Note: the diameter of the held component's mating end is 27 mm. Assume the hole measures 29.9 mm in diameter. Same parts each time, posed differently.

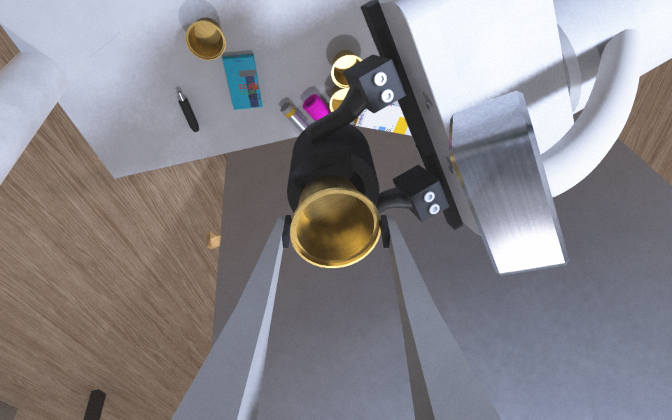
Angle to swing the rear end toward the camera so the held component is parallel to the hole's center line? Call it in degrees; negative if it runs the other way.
-2
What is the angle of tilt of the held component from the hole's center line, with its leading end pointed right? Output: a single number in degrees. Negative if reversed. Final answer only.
-6
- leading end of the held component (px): (329, 202)
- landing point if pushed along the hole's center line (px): (328, 193)
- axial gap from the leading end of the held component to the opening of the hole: 7.7 mm

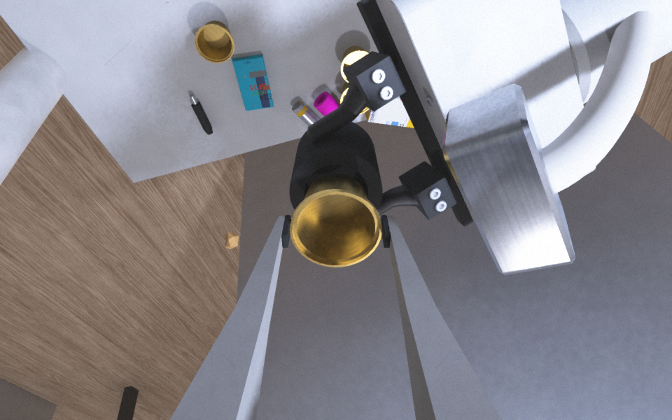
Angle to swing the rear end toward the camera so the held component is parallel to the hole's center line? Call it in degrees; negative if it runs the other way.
0
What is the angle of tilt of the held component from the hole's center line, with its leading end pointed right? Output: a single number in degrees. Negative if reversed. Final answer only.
0
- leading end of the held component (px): (336, 200)
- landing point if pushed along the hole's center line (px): (336, 193)
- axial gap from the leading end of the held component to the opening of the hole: 5.9 mm

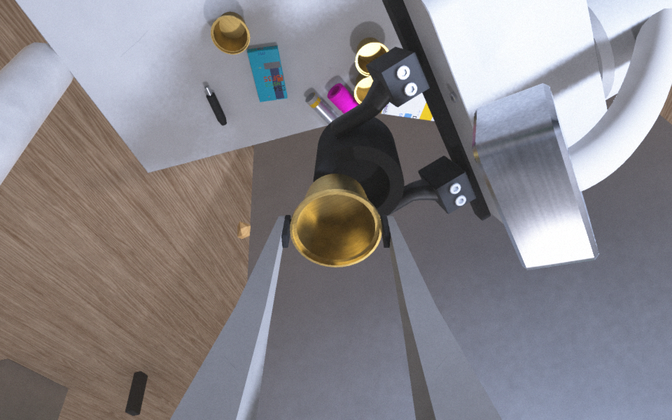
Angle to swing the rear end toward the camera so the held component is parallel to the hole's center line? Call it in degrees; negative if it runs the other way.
-1
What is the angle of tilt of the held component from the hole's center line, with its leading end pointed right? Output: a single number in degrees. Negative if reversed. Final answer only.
-1
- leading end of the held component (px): (336, 200)
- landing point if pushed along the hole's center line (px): (336, 188)
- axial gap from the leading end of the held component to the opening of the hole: 10.9 mm

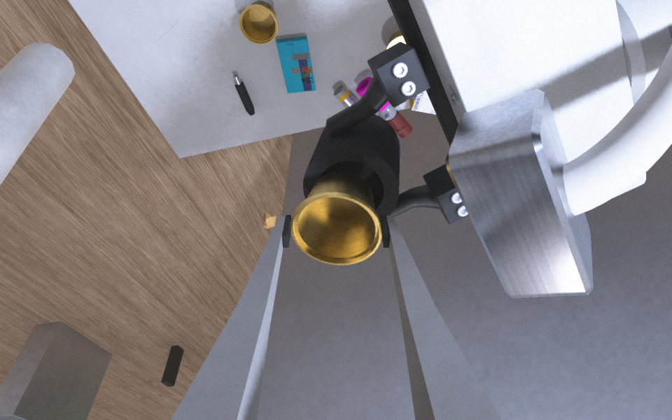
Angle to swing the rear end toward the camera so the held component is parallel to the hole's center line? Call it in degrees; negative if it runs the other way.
3
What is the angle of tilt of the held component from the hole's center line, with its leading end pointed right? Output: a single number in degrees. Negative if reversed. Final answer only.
-2
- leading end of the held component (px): (342, 197)
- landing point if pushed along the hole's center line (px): (342, 195)
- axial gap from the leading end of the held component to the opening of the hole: 1.6 mm

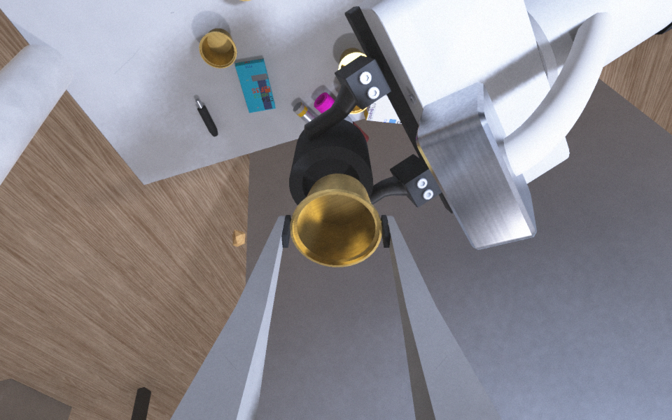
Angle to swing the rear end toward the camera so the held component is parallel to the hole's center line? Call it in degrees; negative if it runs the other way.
0
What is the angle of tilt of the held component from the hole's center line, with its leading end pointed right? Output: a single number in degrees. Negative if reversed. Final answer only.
3
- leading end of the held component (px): (338, 200)
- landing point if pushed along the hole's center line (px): (338, 174)
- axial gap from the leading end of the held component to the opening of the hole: 25.6 mm

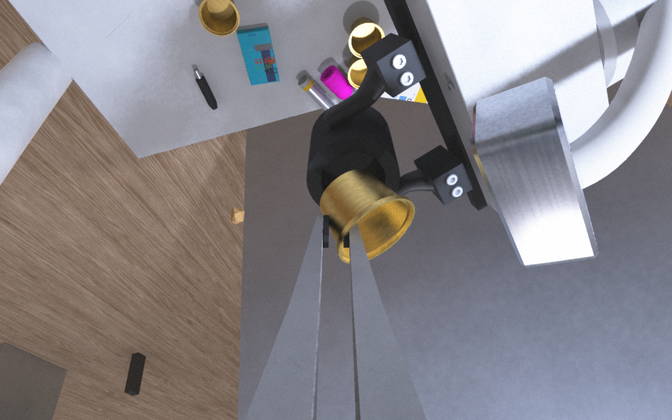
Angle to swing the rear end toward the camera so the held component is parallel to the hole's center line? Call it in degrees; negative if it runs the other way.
16
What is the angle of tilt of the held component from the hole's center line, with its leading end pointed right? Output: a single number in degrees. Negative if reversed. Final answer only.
-29
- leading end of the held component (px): (346, 193)
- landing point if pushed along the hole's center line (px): (346, 179)
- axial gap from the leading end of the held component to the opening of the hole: 11.4 mm

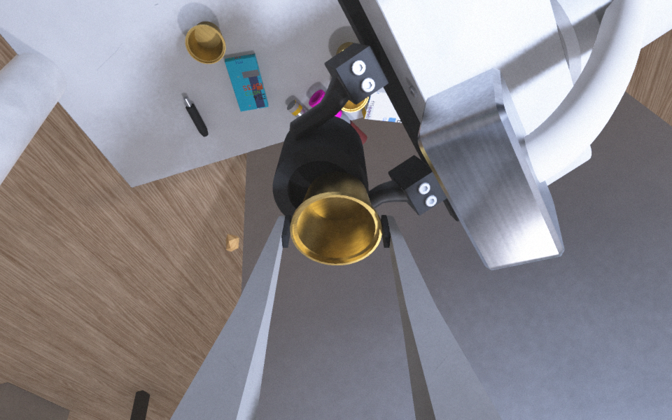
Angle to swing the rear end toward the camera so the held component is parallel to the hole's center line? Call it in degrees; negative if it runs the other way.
5
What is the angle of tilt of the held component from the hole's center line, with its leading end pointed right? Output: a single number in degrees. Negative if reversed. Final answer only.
1
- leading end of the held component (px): (337, 197)
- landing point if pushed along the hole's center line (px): (337, 195)
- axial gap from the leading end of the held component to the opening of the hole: 1.7 mm

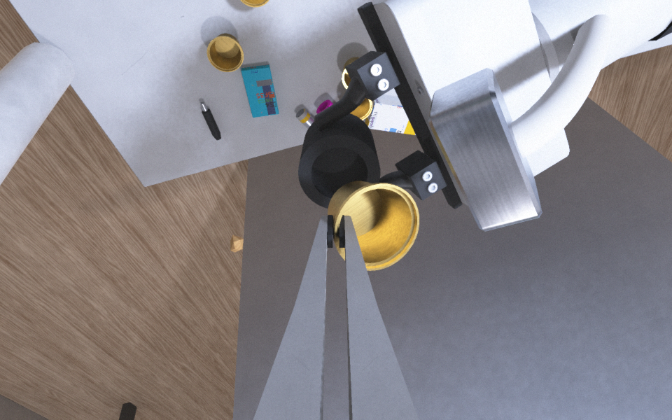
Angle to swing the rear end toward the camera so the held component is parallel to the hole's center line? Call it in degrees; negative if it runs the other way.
-10
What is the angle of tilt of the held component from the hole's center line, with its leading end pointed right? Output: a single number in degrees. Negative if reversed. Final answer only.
-19
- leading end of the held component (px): (356, 210)
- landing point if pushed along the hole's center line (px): (353, 177)
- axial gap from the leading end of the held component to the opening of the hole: 34.7 mm
